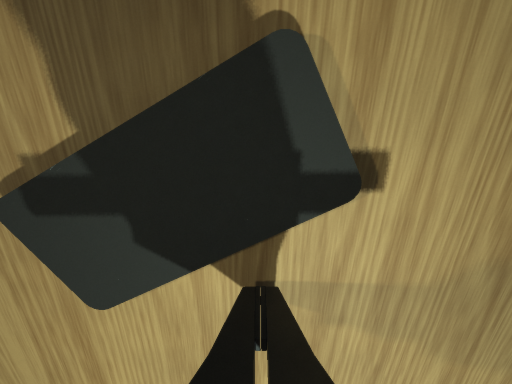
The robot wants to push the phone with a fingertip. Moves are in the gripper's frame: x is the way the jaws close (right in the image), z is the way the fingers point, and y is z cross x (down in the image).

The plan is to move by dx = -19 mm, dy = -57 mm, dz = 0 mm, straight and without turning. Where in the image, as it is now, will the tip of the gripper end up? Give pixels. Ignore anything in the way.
(211, 185)

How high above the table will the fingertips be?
4 mm

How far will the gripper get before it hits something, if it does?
About 21 mm
